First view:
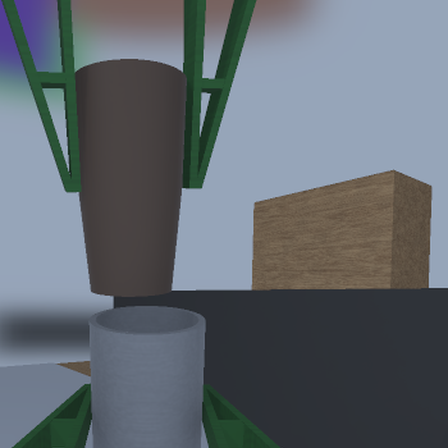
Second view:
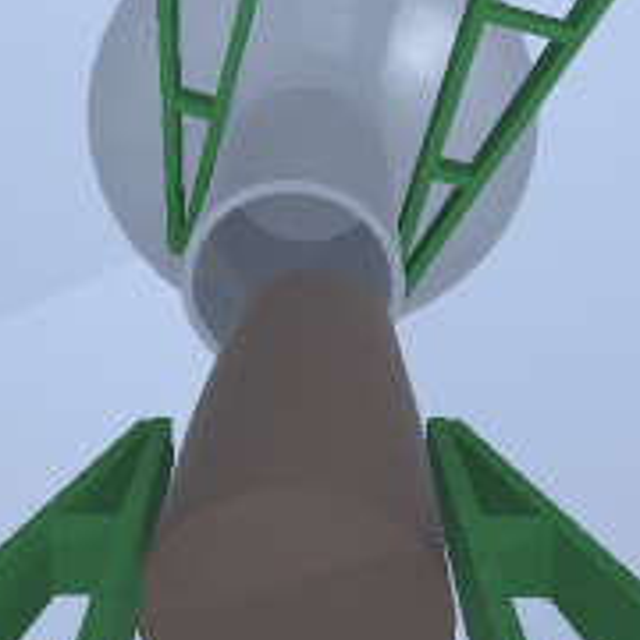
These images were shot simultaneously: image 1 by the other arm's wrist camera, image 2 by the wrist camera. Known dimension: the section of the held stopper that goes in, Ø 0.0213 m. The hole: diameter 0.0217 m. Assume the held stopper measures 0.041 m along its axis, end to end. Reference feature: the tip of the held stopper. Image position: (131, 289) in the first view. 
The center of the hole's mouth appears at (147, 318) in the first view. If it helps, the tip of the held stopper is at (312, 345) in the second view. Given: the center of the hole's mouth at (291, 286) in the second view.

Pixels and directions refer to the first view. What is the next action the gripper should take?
Shift the held stopper 3.4 mm right and 3.6 mm towards the camera. Then guide it straight in.

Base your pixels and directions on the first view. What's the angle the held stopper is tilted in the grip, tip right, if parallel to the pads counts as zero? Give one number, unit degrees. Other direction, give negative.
-2
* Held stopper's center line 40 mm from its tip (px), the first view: (129, 89)
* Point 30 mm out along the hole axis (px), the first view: (147, 168)
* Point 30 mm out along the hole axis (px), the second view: (274, 431)
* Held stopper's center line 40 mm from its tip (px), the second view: (295, 610)
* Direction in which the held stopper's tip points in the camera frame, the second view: [0.06, -0.36, 0.93]
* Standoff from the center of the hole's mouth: 5.4 mm
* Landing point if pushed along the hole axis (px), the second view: (314, 323)
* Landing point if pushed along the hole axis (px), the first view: (131, 314)

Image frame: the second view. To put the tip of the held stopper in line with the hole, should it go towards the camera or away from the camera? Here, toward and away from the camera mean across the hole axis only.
Towards

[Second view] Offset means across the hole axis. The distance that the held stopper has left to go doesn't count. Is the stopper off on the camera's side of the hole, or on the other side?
the other side
